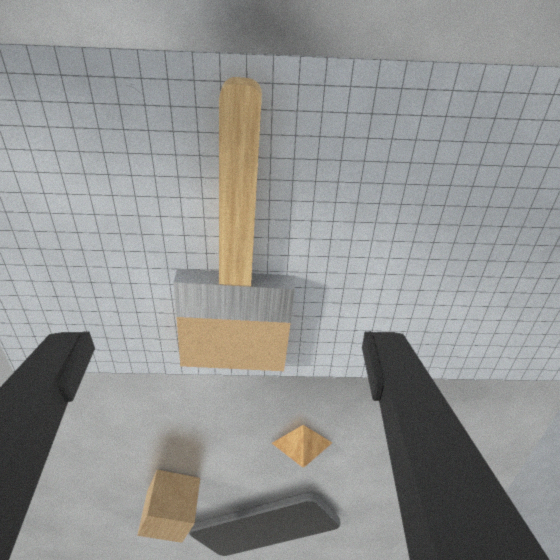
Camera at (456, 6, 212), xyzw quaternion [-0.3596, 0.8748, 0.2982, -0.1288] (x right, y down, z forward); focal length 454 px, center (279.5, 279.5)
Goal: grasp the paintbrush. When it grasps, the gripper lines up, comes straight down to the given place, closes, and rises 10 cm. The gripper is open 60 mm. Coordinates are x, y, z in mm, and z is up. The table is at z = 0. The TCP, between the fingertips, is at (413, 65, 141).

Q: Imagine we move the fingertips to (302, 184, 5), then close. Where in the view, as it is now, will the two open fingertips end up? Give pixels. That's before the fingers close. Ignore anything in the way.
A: (208, 366) and (296, 366)

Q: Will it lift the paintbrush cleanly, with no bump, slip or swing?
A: No.

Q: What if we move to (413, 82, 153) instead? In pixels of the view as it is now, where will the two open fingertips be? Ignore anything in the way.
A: (32, 420) and (308, 419)

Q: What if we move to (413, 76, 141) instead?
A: (68, 363) and (326, 363)

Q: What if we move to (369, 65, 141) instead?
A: (239, 420) and (465, 419)

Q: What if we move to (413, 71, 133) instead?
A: (88, 330) and (337, 330)

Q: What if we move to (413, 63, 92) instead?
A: (145, 221) and (341, 222)

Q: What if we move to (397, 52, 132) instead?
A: (188, 319) and (437, 319)

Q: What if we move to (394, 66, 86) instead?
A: (192, 252) and (370, 252)

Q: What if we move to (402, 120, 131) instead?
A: (37, 425) and (237, 424)
